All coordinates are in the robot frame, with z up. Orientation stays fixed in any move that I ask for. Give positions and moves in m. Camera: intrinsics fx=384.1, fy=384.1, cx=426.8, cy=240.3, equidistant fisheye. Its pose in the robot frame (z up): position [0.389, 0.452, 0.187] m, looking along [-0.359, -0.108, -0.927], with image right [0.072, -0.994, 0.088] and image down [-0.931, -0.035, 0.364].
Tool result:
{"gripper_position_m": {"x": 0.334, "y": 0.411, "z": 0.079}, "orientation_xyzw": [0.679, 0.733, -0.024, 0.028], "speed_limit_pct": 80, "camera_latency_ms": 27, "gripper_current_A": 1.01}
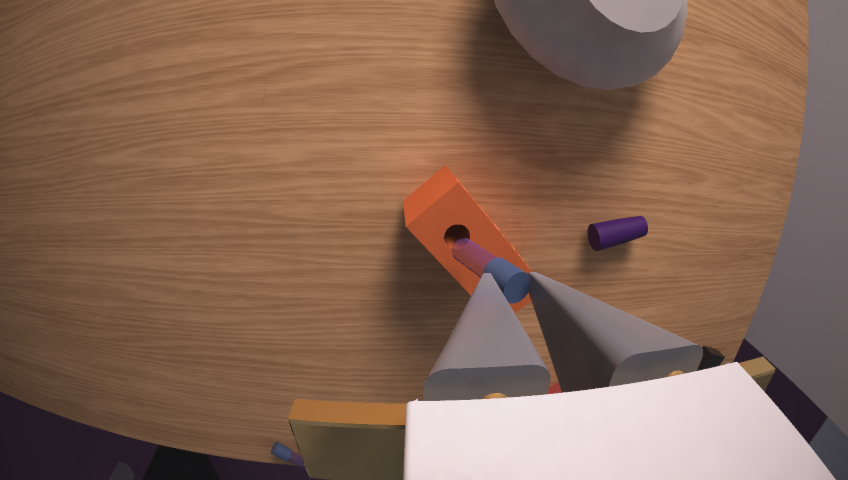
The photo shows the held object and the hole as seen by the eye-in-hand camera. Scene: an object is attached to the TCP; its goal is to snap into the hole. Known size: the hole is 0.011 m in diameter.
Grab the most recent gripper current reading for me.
1.01 A

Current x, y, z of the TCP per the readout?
{"x": 0.334, "y": 0.411, "z": 0.079}

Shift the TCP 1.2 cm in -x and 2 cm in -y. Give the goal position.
{"x": 0.322, "y": 0.391, "z": 0.079}
